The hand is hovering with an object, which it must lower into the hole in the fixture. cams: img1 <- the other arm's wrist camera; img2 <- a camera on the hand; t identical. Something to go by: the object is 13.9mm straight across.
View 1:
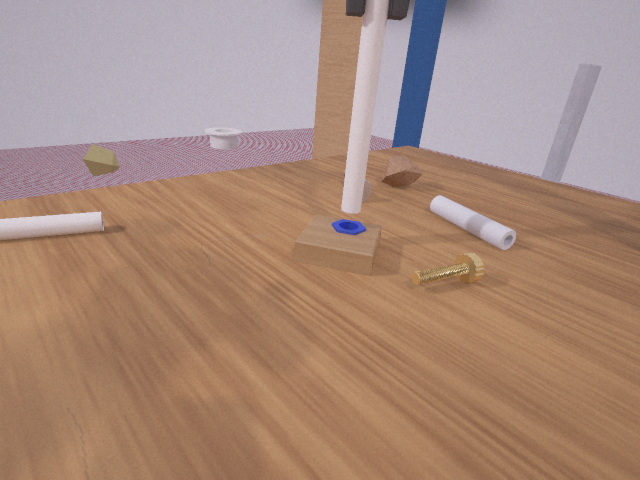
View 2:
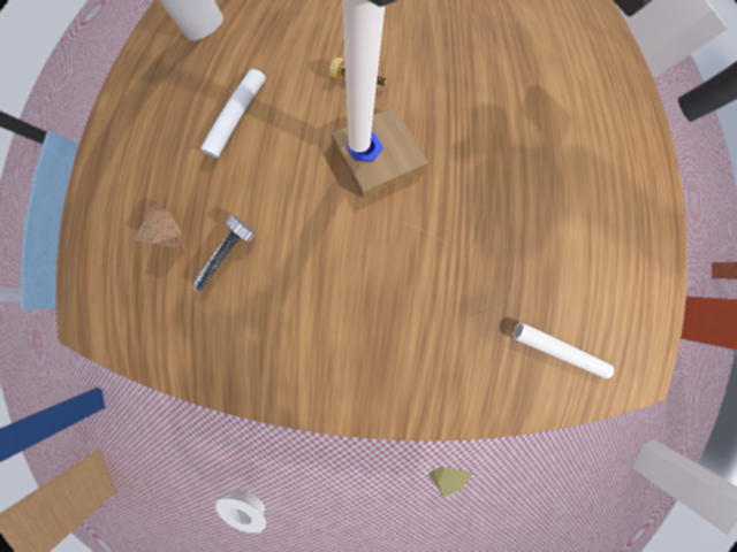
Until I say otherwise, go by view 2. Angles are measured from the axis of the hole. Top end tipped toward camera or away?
away
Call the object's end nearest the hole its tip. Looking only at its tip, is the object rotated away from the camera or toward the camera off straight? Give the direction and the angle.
Toward the camera, 2°
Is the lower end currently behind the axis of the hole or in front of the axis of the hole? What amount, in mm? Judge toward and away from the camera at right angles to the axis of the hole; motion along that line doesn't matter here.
2.5 mm in front
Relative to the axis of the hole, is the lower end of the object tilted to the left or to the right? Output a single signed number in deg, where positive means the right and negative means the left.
-2
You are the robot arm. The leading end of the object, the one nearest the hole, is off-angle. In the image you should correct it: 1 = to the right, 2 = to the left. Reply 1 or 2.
1
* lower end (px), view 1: [350, 209]
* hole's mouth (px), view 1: [348, 225]
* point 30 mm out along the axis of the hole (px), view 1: [353, 185]
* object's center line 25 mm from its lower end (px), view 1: [355, 176]
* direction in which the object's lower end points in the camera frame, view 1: [-0.07, 0.88, 0.47]
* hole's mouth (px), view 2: [365, 146]
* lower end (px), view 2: [359, 142]
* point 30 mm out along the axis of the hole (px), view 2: [365, 125]
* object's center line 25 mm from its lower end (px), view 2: [359, 123]
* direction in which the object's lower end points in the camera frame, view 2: [-0.05, 0.03, 1.00]
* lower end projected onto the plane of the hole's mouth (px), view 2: [359, 149]
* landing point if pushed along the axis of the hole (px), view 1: [349, 223]
